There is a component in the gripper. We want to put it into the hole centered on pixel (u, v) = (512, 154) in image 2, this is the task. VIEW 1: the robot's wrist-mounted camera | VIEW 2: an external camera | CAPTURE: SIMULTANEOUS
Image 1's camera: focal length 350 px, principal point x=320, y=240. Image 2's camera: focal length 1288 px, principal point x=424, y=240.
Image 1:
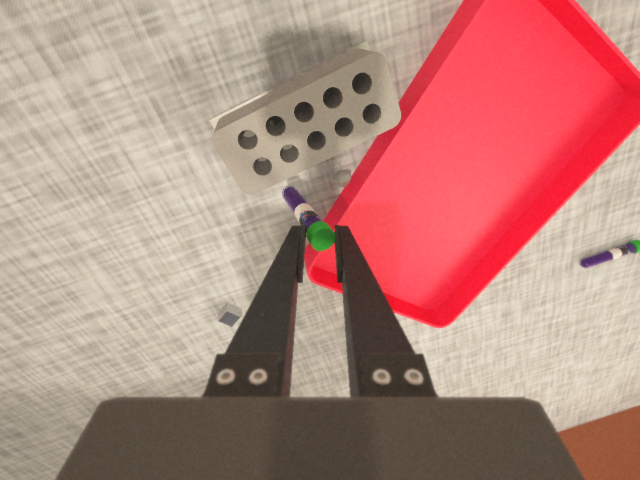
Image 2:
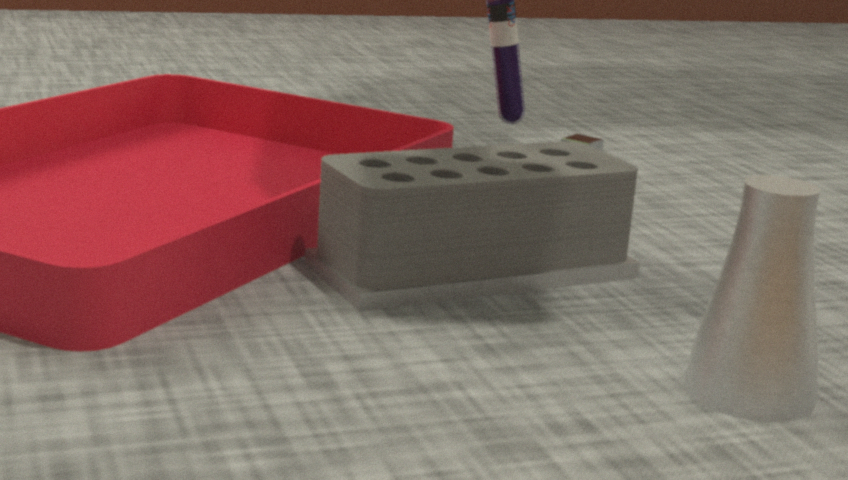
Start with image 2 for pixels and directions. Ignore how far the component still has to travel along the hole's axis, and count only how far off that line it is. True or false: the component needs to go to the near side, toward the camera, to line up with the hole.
True

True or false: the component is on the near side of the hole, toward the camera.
False

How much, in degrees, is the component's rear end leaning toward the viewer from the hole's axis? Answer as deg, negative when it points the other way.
1

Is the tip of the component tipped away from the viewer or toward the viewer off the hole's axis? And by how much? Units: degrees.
Away, 1 degree
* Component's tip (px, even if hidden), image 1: x=287, y=190
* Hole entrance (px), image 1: x=289, y=153
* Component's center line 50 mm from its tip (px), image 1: x=315, y=228
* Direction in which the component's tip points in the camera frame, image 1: [-0.35, -0.50, 0.80]
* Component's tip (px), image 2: x=512, y=123
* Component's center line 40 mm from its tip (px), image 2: x=502, y=17
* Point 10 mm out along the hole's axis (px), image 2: x=514, y=127
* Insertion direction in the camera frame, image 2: [-0.07, 0.95, 0.31]
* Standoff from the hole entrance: 7 mm
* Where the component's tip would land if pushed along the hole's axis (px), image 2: x=511, y=141
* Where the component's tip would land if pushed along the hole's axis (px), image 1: x=287, y=186
